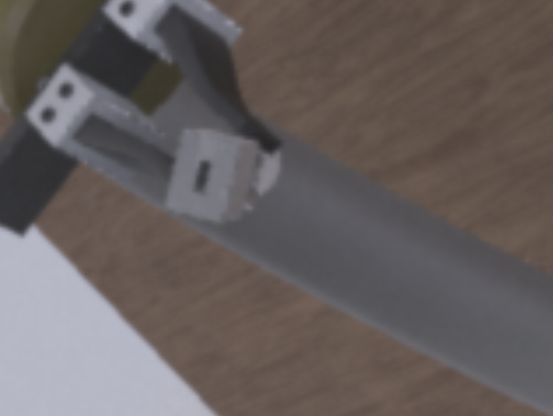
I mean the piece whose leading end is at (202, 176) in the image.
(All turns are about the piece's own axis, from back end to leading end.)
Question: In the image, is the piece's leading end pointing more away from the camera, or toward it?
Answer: Toward
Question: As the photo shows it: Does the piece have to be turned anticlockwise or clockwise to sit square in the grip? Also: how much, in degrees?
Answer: 24° clockwise
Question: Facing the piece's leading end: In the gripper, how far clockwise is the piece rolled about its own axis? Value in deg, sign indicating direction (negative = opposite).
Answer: -24
